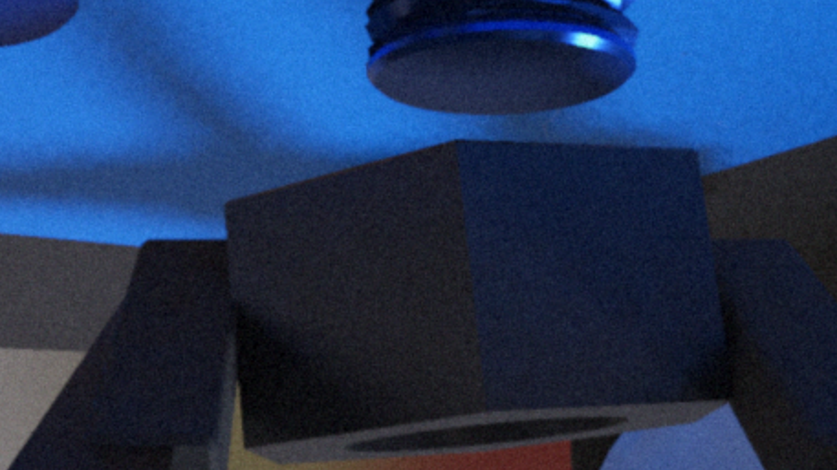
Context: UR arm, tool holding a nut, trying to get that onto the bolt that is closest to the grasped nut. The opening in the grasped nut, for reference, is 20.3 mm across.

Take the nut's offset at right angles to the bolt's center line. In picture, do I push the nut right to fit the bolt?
Yes
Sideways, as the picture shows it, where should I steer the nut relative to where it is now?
Further right
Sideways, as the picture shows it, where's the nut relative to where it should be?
Too far left
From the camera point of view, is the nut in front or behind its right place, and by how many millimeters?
Behind, 3.8 mm
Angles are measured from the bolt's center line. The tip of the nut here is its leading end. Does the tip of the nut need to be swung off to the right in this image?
Yes.
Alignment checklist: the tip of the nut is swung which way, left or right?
left
